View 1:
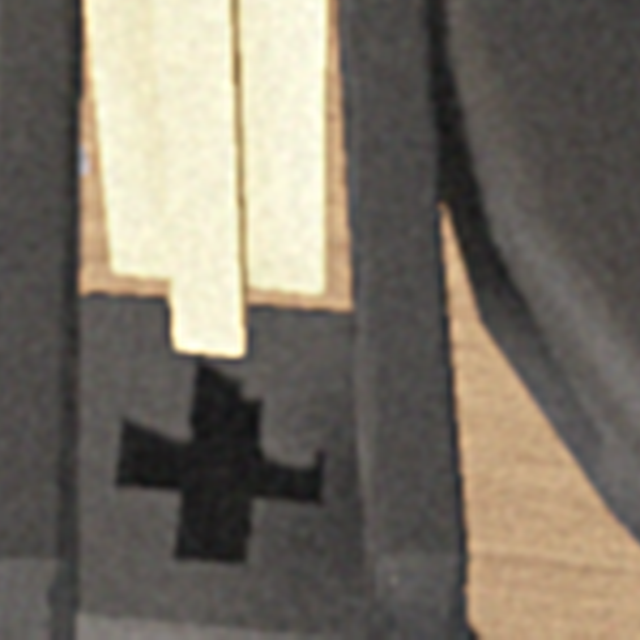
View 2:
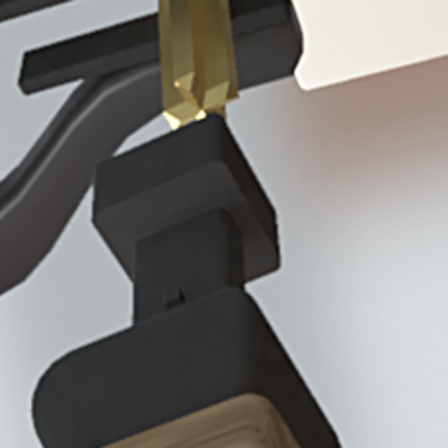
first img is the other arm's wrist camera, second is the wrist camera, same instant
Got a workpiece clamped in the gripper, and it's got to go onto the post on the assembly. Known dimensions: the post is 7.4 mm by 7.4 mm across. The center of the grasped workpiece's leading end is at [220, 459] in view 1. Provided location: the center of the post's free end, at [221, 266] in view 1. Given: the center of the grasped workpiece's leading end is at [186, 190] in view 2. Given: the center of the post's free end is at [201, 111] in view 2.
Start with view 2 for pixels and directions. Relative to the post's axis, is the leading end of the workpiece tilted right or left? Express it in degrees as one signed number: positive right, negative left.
1
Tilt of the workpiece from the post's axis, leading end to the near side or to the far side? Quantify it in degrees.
Far side, 1°
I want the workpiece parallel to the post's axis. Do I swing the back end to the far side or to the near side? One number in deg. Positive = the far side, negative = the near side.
1
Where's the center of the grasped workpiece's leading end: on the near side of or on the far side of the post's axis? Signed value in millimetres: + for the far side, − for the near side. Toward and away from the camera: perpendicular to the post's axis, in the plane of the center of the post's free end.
0.9
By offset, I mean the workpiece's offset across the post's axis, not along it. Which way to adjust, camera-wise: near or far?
Near.
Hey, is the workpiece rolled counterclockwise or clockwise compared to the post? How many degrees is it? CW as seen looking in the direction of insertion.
Clockwise, 1°
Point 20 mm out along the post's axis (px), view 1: [231, 487]
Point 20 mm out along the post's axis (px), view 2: [212, 234]
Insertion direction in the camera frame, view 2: [-0.05, -0.72, 0.70]
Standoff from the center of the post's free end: 11.8 mm
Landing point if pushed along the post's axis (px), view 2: [181, 120]
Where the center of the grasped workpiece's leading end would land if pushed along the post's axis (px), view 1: [214, 325]
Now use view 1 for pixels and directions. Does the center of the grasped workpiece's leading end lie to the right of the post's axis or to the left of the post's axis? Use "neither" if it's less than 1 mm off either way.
neither
